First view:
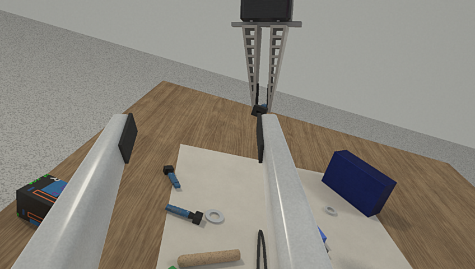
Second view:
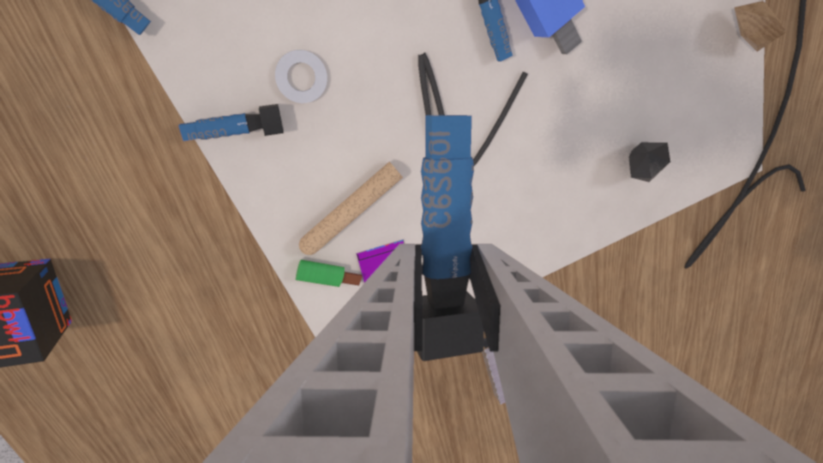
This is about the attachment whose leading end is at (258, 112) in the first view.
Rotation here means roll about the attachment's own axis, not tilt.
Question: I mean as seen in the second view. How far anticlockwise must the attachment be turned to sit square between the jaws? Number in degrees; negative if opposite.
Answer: -16.4

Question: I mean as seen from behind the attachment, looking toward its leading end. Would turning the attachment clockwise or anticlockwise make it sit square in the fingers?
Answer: clockwise

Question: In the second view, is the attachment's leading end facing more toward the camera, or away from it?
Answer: away

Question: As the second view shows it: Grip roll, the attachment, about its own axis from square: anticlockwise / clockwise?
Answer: anticlockwise

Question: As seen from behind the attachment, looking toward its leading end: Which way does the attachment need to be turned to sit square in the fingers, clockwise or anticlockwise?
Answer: clockwise
